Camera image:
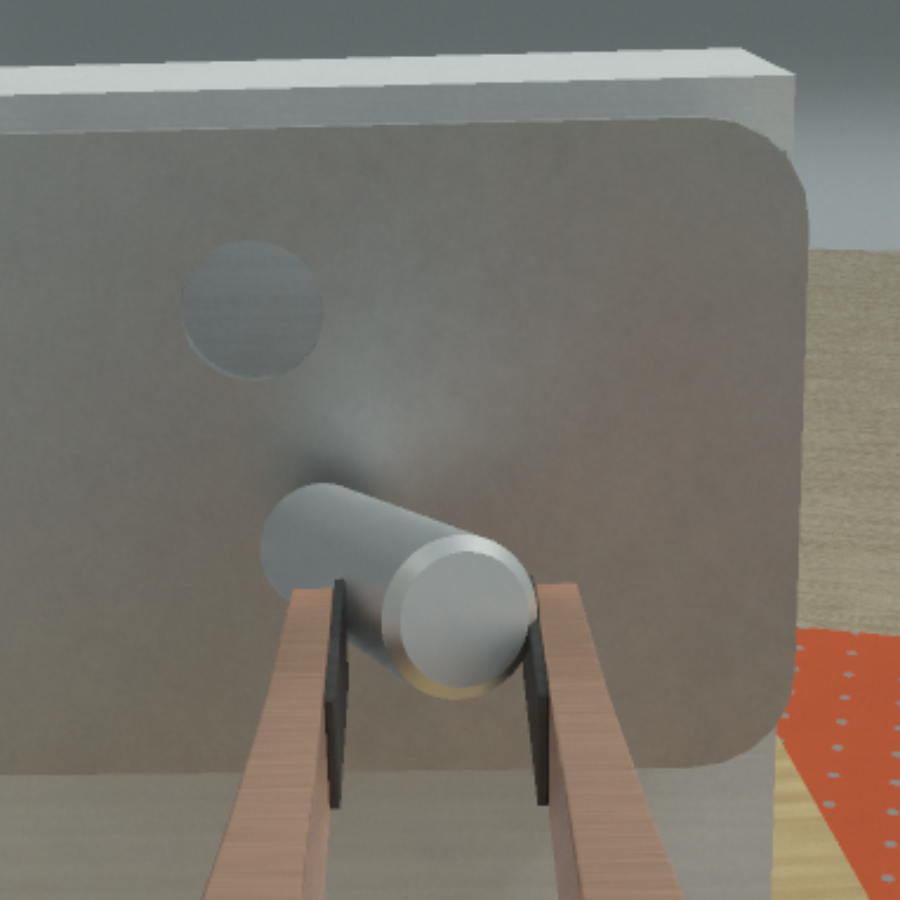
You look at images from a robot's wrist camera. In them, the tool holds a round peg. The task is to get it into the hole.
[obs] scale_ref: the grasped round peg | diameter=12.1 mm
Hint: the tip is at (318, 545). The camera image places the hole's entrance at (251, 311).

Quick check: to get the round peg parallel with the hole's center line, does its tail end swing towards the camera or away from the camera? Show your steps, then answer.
Tip at (318, 545)
30 mm back along its center line: (414, 593)
If it were straight, that would be at (290, 681)
The difference has a component of 108.0 px towards the camera
At about 11.72 px/mm, that's 108.0 / 11.72 = 9.2 mm
Its tail end leans asin(9.2 / 30) = 18° that way, so its tip points away from the camera
Answer: Away
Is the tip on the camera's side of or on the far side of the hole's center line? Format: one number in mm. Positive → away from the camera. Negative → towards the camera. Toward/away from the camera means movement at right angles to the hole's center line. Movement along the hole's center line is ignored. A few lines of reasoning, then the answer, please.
Tip at (318, 545), hole at (251, 311)
Gap along the axis ≈ 6.5 mm
Pushed straight in, it lands at (323, 521)
Its miss has a component of 179.0 px away from the camera
Scale that way ≈ 9.73 px/mm
Offset = 179.0 / 9.73 = 18.4 mm
Answer: +18.4
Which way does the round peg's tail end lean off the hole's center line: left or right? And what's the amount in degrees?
Right, 14 degrees
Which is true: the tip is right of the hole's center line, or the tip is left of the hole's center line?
Right
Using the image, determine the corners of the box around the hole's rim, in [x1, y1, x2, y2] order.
[180, 240, 323, 380]
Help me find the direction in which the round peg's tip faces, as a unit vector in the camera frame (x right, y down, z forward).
[-0.30, -0.02, 0.95]
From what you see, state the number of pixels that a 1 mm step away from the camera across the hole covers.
10.0
